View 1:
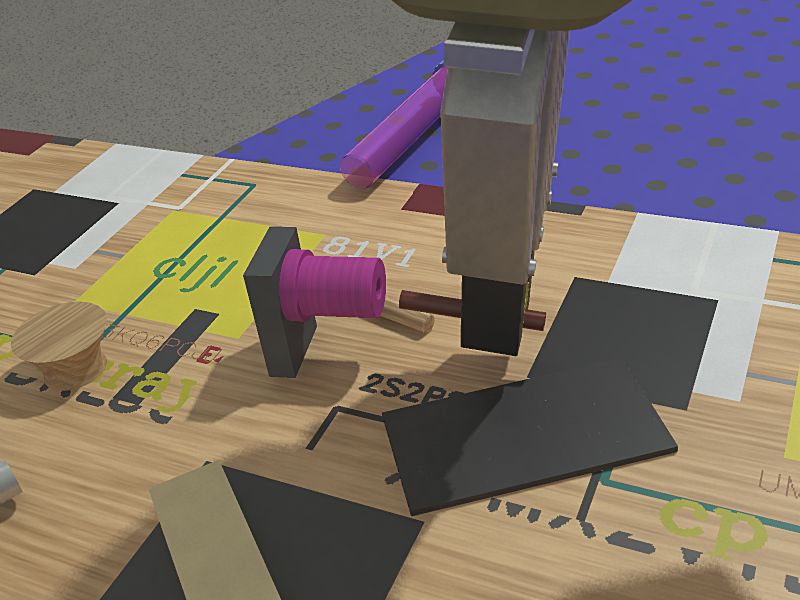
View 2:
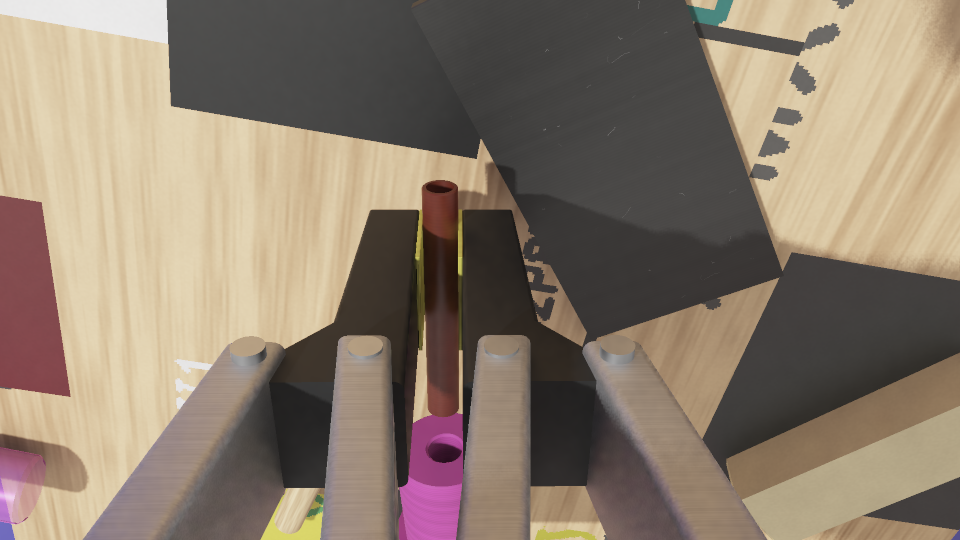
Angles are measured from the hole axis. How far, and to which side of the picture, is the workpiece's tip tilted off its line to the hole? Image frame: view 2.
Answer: 4° to the left

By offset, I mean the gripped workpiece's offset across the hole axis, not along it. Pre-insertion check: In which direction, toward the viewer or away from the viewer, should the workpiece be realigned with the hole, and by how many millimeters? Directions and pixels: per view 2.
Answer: Toward the viewer, 4.4 mm

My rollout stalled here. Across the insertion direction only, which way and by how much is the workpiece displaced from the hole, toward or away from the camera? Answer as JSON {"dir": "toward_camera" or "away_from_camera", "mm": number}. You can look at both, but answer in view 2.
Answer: {"dir": "away_from_camera", "mm": 4.4}

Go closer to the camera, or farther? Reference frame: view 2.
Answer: Closer.

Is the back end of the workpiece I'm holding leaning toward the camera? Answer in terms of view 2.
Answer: No.

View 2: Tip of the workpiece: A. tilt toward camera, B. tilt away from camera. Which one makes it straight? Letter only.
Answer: B

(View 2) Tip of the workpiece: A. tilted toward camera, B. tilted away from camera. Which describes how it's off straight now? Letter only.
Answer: A
